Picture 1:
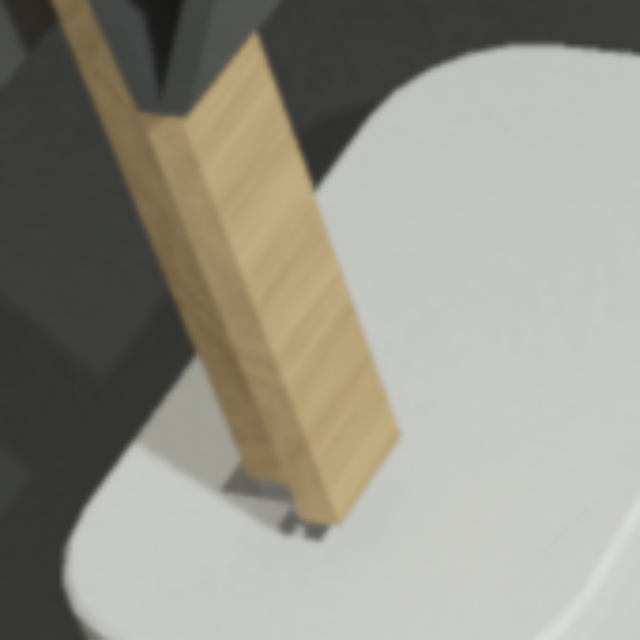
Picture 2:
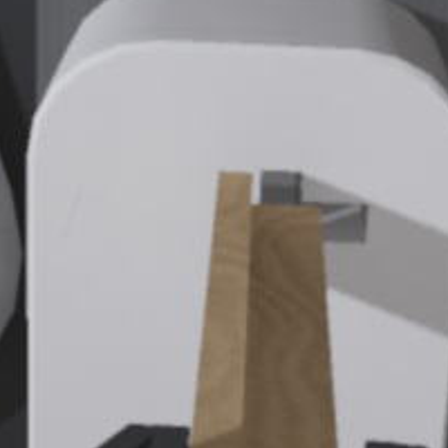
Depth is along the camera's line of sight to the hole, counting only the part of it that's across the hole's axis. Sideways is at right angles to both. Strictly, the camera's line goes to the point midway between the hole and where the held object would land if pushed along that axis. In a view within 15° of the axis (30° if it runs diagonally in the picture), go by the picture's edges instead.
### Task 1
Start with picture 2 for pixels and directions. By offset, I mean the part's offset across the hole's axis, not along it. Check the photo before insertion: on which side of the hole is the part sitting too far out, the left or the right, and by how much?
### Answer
The left, 4.2 mm
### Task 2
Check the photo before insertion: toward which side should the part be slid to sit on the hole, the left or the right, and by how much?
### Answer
The right, 4.2 mm
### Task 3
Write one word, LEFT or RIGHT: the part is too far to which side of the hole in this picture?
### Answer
LEFT
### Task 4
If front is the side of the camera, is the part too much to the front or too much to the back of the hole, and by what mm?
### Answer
Too much to the front, 2.5 mm.
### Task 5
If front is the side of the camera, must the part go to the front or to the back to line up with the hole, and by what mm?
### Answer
To the back, 2.5 mm.
